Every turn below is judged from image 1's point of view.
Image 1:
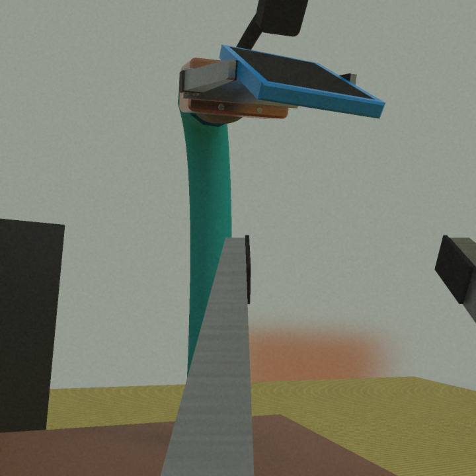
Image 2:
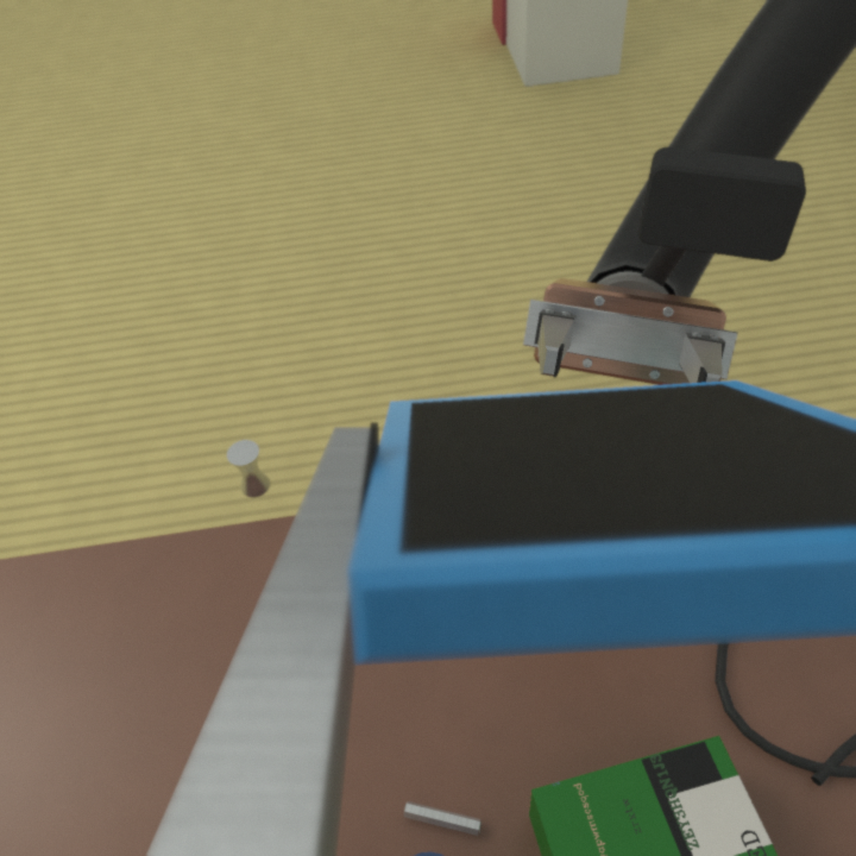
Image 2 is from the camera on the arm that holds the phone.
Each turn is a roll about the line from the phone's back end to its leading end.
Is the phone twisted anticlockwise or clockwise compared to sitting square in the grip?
clockwise
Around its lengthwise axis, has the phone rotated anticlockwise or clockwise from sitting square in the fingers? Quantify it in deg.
3° clockwise
